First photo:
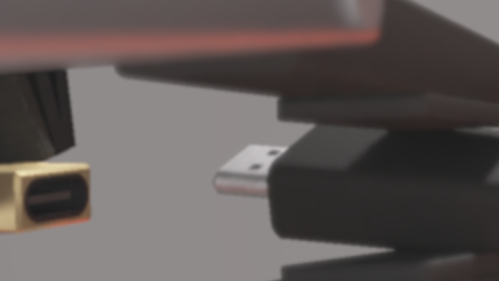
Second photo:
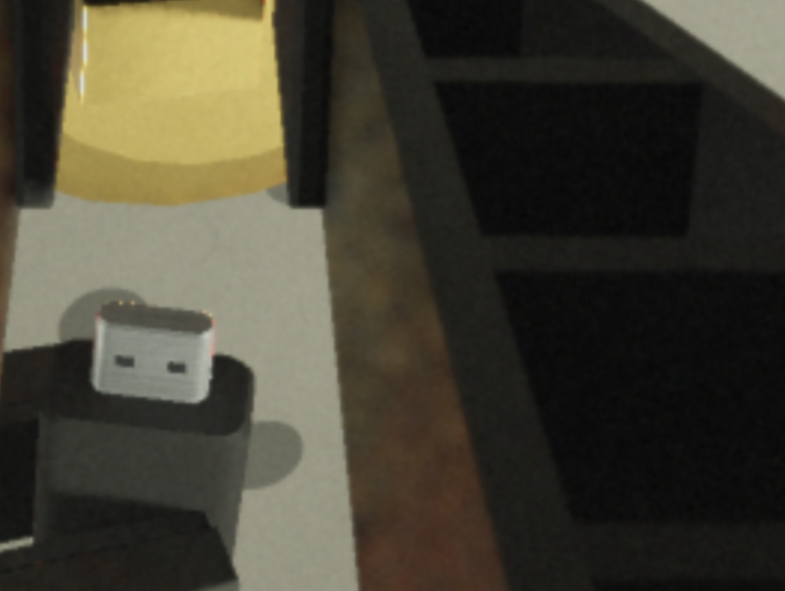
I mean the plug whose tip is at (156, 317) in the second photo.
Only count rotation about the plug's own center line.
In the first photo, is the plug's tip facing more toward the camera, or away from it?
away
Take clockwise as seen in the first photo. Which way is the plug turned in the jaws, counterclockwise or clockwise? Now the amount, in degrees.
23 degrees counterclockwise
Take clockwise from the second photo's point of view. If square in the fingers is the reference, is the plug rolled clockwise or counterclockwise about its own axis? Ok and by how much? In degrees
23 degrees clockwise
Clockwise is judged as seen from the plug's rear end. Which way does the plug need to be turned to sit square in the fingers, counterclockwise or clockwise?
clockwise
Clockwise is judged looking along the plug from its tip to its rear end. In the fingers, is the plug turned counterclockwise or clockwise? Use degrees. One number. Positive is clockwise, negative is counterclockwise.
+23
